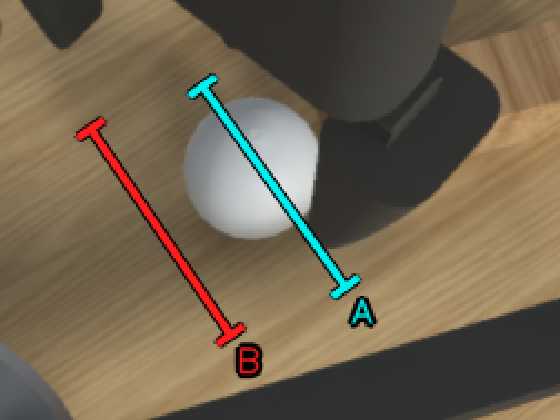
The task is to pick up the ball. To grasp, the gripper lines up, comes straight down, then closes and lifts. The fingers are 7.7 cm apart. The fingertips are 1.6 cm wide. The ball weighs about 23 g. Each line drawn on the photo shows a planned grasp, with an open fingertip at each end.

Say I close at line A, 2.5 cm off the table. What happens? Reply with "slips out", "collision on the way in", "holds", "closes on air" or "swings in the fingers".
holds
